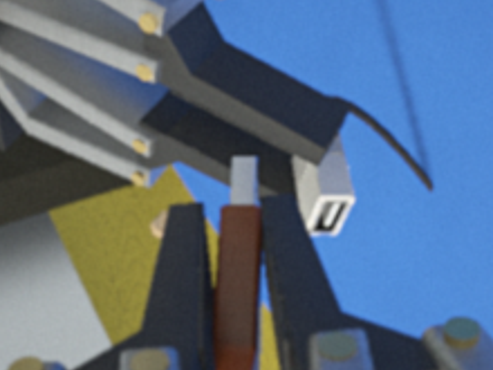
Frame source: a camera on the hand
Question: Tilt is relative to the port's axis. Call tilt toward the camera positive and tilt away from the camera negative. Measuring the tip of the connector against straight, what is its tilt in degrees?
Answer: +3°

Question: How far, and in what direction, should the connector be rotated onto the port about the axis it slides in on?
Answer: 12 degrees clockwise

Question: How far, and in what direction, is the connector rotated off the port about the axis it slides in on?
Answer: 12 degrees counterclockwise

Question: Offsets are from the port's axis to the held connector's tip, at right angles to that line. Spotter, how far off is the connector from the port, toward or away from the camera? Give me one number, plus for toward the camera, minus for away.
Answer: +28.5 mm

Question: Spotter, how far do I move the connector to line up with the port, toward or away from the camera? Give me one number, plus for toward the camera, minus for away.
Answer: -28.5 mm

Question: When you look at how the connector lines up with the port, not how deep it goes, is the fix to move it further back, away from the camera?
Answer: Yes

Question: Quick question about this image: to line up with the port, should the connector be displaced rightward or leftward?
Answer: It should be displaced rightward.

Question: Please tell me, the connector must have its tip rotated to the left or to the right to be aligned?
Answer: To the left.

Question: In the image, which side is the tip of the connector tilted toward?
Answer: Right
